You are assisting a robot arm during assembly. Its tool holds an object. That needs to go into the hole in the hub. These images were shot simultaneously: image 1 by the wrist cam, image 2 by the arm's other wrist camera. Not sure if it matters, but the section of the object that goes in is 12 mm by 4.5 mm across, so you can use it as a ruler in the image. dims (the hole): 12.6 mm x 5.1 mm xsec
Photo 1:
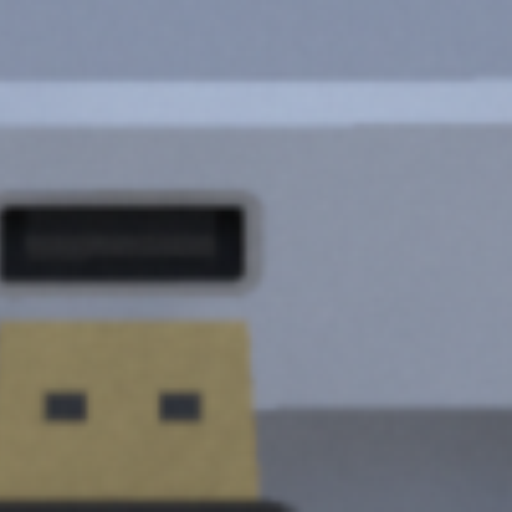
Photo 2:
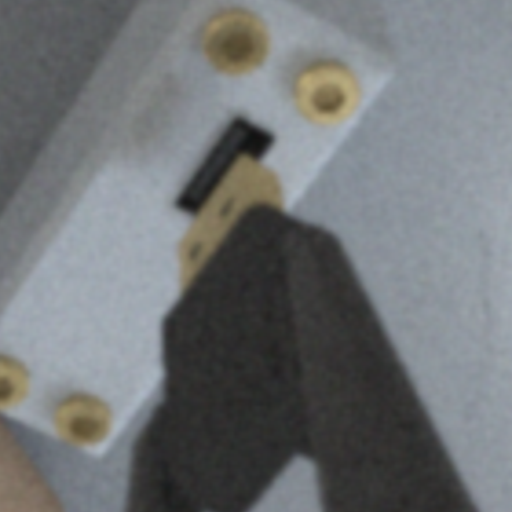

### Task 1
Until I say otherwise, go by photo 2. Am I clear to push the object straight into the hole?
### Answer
Yes. It's lined up and straight, so slide it straight in.
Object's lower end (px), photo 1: x=122, y=352
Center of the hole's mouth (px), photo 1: x=121, y=243
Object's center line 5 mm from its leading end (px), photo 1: x=122, y=433
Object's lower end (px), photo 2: x=227, y=209
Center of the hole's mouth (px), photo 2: x=224, y=171
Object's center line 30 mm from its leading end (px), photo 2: x=248, y=405
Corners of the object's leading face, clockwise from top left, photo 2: x=241, y=152, x=280, y=173, x=214, y=262, x=176, y=243
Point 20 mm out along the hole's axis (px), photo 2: x=234, y=282
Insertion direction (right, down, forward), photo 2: [0.00, -0.50, 0.87]
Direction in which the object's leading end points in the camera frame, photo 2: [-0.01, -0.49, 0.87]
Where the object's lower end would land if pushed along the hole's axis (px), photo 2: x=224, y=171
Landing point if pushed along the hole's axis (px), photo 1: x=121, y=243
